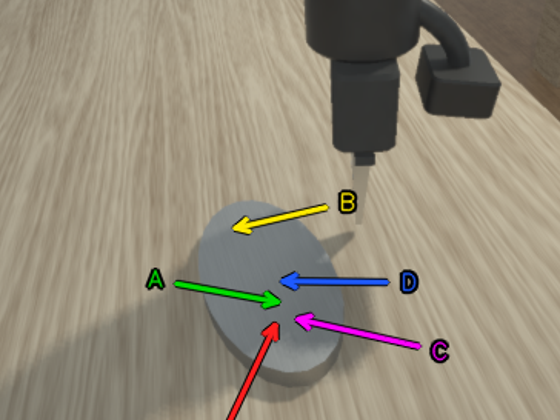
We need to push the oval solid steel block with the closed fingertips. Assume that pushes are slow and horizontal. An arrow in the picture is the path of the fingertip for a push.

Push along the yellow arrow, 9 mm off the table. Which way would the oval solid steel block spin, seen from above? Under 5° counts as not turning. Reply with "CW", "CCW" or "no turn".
CCW
